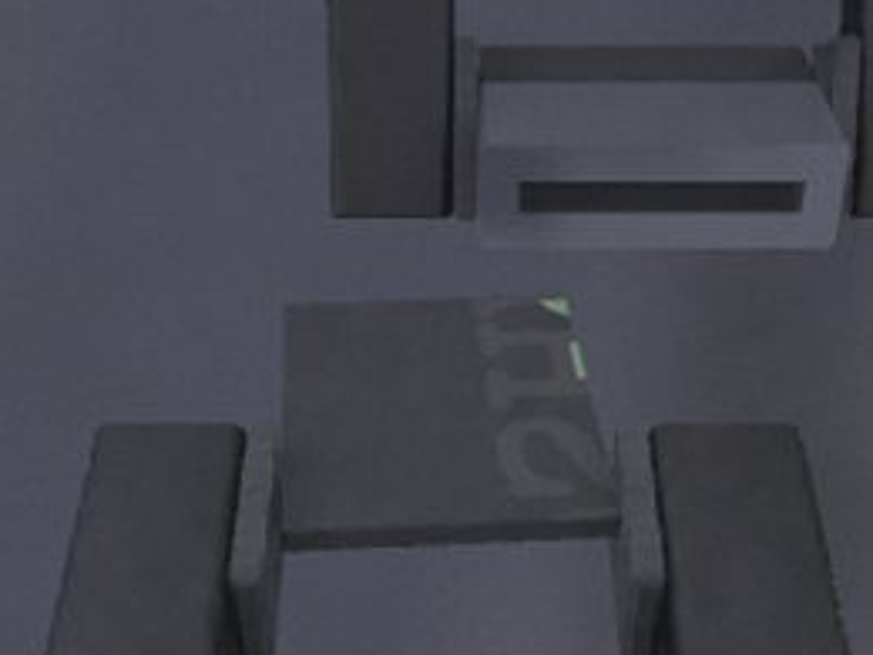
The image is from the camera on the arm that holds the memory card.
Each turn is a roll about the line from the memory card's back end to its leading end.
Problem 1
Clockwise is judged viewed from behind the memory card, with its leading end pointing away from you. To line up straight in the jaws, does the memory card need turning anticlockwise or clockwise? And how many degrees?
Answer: 0 degrees
